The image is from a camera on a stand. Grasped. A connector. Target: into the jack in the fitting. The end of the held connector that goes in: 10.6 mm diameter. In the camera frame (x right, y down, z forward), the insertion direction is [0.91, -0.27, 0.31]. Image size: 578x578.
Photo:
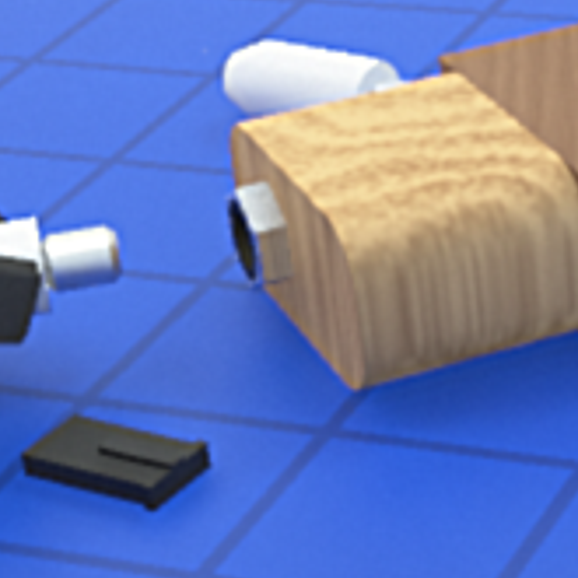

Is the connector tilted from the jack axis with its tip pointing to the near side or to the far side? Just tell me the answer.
Near side

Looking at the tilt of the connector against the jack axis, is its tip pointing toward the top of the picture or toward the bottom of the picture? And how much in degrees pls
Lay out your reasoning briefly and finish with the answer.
Tip at (118,253)
10 mm back along its center line: (64,262)
If it were straight, that would be at (66,266)
The difference has a component of 4.3 px toward the top of the picture
At about 5.49 px/mm, that's 4.3 / 5.49 = 0.8 mm
Its rear end leans asin(0.8 / 10) = 5° that way, so its tip points toward the bottom of the picture
=> Down, 5°

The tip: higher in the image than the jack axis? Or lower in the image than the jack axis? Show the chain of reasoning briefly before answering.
Tip at (118,253), jack at (243,240)
Gap along the axis ≈ 23.2 mm
Pushed straight in, it lands at (237,223)
Its miss has a component of 17.3 px toward the top of the picture
Scale that way ≈ 5.38 px/mm
Offset = 17.3 / 5.38 = 3.2 mm
=> Higher
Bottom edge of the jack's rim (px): (250,269)
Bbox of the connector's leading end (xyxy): [115, 233, 122, 273]
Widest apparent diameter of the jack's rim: 60 px
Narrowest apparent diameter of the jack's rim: 14 px
